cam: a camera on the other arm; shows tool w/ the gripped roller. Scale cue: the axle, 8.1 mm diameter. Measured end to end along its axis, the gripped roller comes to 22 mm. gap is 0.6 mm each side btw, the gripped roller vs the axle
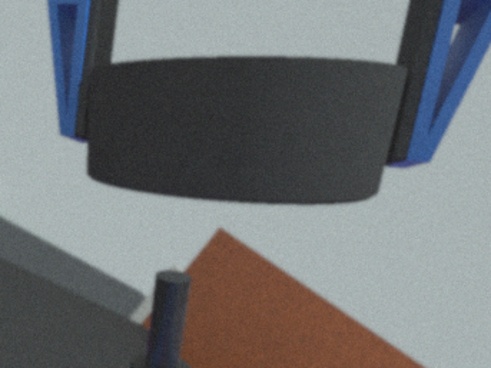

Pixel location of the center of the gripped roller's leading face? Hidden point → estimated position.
[219, 180]

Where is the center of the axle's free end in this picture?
[173, 276]

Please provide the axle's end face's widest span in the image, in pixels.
36 px

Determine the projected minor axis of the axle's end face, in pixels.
12 px

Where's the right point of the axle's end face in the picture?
[191, 278]

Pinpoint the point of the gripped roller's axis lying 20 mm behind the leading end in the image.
[231, 84]

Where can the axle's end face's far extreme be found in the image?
[174, 270]

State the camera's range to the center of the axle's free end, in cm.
10.9 cm

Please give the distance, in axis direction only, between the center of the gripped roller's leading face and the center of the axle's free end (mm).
21.6 mm

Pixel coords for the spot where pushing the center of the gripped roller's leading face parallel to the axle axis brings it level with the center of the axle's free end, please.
[204, 272]

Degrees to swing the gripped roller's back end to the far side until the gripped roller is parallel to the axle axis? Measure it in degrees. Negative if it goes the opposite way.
-1

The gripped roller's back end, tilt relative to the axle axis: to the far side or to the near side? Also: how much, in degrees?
Far side, 1 degree

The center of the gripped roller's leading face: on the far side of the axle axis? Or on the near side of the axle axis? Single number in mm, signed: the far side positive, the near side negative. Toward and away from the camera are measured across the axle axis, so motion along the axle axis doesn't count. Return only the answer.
5.6

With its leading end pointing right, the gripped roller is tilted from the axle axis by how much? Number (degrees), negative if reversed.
1

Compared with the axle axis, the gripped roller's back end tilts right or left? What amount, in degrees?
Left, 1 degree

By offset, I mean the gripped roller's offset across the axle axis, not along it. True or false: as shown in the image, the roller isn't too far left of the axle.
True
